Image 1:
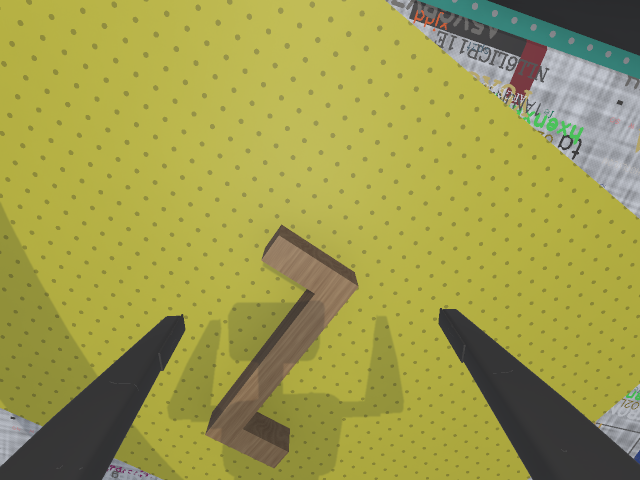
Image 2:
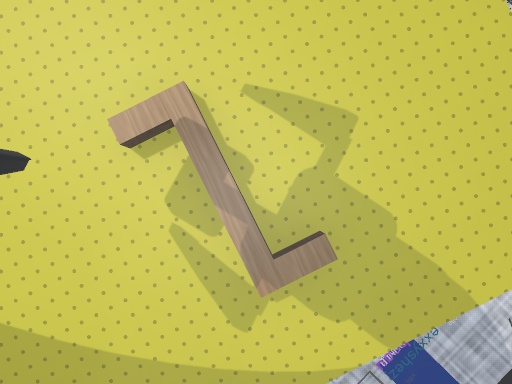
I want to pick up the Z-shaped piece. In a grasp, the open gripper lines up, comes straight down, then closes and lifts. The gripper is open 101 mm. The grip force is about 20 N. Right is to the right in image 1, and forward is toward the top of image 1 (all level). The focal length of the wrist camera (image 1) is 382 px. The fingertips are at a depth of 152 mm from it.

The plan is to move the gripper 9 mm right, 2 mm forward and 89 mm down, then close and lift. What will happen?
A finger catches its edge, and pushes it aside.
